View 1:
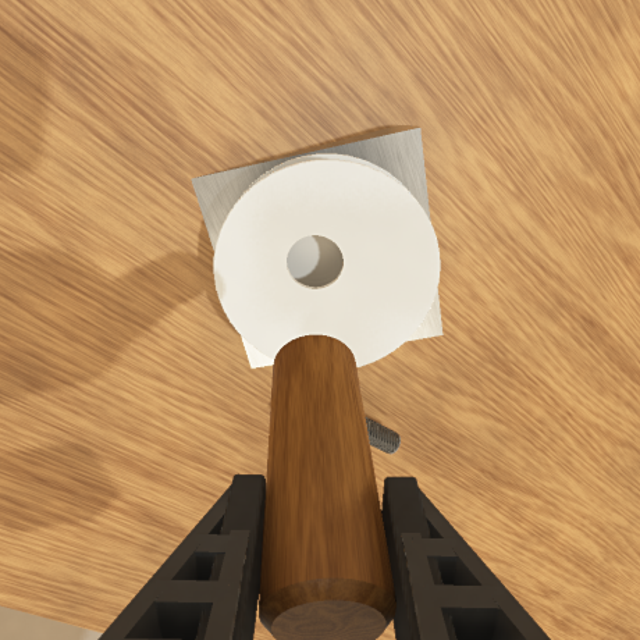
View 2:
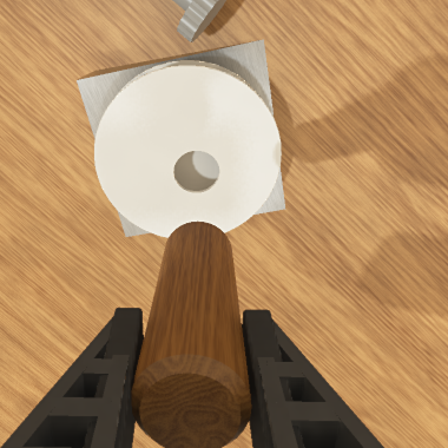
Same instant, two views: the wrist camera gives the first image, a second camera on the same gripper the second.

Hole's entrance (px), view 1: (314, 262)
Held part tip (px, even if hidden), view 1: (314, 362)
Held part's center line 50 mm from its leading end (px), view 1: (324, 555)
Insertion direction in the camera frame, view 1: [0.02, -0.43, 0.90]
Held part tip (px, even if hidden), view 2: (198, 249)
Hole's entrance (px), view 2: (196, 172)
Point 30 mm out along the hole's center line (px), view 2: (197, 201)
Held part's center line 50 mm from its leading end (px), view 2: (192, 366)
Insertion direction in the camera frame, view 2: [0.02, -0.39, 0.92]
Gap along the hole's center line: 67.5 mm
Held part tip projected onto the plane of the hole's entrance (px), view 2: (195, 167)
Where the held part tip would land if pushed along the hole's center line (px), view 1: (316, 269)
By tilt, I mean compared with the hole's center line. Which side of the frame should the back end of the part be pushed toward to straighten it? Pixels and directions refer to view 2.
Right
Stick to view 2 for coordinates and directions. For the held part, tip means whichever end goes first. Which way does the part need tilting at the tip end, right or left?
Left
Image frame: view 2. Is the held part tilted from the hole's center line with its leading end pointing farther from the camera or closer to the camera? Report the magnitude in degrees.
Farther, 8°
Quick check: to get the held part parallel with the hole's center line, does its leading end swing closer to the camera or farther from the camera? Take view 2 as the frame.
Closer
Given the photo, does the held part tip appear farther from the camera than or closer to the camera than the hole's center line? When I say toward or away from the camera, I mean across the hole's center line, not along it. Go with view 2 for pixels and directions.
Closer
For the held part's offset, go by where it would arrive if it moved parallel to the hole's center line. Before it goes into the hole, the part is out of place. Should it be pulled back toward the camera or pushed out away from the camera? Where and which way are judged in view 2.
Pushed out
